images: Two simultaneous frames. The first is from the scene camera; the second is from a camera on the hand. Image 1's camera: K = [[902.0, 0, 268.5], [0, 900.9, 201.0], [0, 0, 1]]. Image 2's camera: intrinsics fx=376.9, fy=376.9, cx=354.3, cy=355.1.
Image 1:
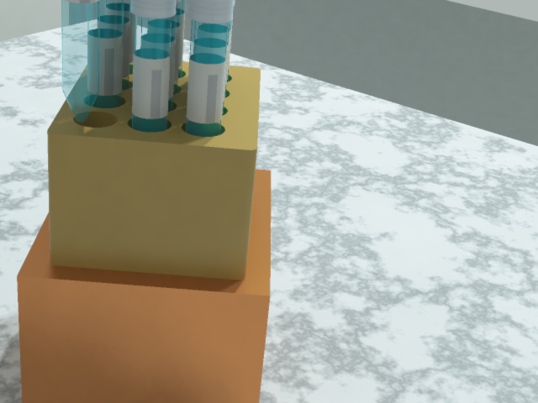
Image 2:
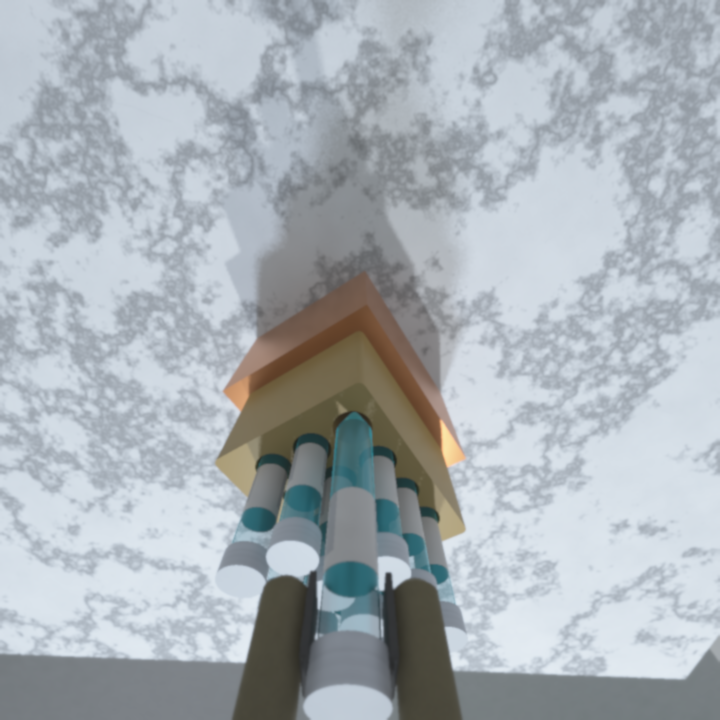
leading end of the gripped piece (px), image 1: (81, 120)
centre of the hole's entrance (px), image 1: (95, 119)
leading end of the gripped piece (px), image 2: (354, 415)
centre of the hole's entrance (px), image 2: (352, 428)
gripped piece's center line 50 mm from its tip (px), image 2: (352, 514)
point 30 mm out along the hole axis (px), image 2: (351, 480)
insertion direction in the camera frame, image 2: [0.01, -0.42, 0.91]
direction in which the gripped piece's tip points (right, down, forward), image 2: [0.01, -0.42, 0.91]
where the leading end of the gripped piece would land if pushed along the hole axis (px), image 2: (354, 413)
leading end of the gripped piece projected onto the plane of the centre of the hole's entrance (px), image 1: (81, 123)
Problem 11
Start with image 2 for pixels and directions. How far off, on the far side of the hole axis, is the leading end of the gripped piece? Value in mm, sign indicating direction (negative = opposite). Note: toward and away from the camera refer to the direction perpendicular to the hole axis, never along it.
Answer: -7.1
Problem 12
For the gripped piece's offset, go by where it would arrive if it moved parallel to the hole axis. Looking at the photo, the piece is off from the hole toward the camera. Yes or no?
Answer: Yes
